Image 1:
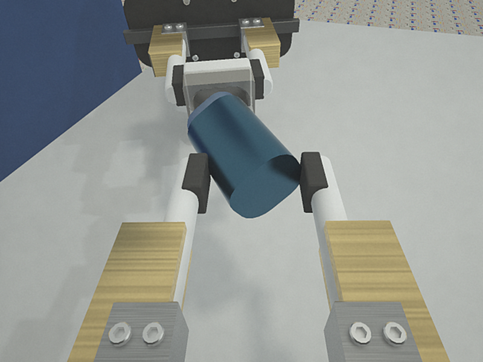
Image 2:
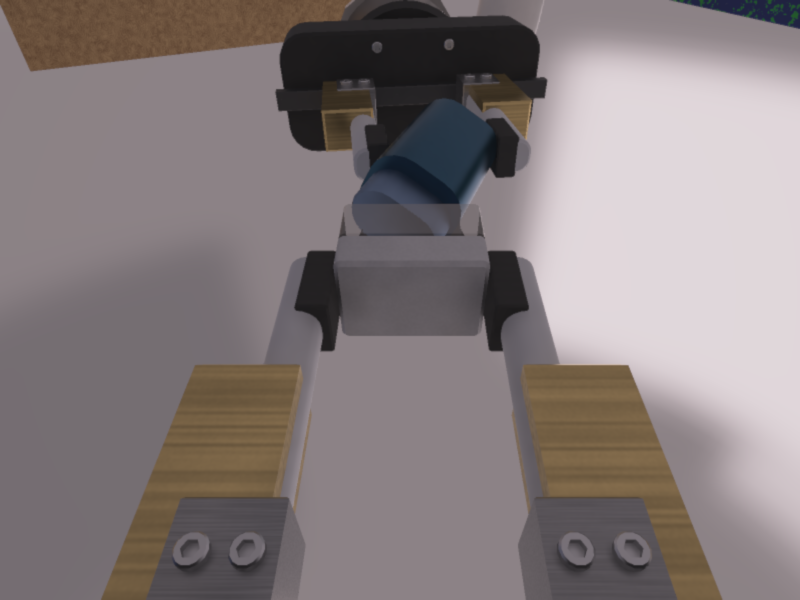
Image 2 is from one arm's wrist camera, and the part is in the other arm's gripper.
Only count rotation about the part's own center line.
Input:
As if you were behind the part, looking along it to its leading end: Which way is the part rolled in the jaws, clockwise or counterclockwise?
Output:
Counterclockwise
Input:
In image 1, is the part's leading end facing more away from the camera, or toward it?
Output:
Away
